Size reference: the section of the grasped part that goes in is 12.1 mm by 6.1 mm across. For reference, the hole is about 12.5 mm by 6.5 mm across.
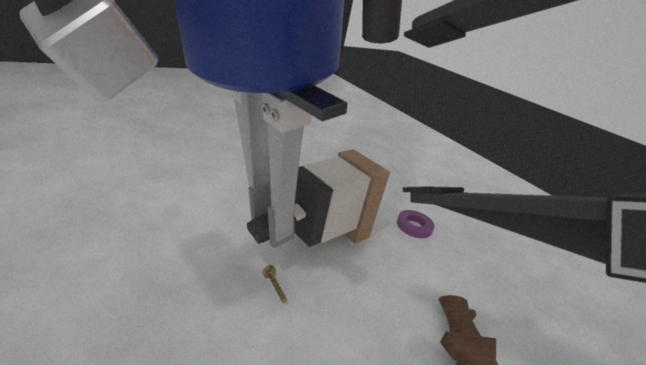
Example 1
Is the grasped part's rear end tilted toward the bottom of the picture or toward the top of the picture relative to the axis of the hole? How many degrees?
7° down
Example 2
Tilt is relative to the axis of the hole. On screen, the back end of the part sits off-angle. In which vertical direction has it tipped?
Down
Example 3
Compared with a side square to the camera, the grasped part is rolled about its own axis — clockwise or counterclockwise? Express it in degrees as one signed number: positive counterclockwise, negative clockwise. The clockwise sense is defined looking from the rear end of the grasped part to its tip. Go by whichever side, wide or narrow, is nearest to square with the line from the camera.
33
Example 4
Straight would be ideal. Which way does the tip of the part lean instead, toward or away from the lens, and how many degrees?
Toward the lens, 7°
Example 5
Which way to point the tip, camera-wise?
Away from the camera.
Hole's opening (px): (301, 210)
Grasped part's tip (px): (301, 210)
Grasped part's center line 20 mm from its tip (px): (278, 221)
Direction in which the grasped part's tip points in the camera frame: [0.77, -0.34, 0.53]
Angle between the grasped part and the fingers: 90°
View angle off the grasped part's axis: 63°
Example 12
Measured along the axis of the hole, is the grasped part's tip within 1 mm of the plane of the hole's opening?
Yes
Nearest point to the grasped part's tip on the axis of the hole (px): (301, 210)
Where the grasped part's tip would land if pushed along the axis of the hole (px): (301, 209)
